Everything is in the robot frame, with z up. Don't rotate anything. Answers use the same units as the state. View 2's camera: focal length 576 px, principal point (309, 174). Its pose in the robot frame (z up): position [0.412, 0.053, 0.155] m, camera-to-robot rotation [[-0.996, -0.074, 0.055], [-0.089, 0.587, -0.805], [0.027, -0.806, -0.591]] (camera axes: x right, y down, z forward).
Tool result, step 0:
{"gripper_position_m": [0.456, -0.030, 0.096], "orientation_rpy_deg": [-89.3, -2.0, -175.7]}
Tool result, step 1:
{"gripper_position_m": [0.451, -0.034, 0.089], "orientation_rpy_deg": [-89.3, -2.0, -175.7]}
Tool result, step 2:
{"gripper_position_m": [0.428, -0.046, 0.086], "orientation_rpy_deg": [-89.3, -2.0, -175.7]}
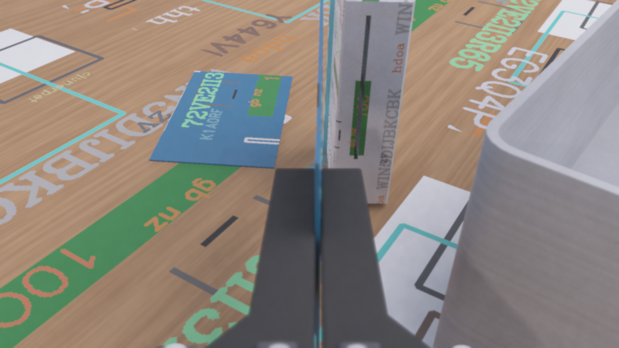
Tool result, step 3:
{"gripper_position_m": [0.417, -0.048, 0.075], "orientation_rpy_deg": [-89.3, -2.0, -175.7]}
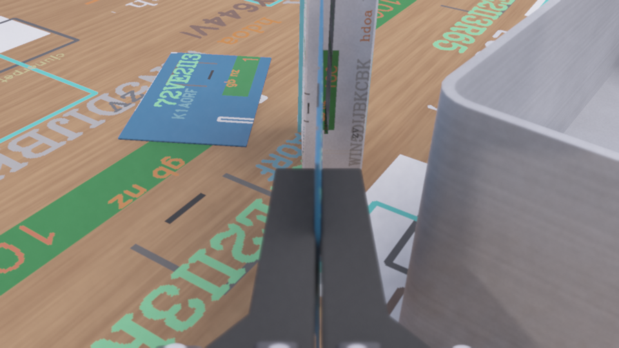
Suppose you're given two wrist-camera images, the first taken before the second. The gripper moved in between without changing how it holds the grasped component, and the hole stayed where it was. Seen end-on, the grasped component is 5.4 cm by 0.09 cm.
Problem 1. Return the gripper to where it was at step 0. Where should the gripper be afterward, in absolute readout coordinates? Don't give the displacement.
[0.456, -0.030, 0.096]
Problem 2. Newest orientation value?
[-89.3, -2.0, -175.7]
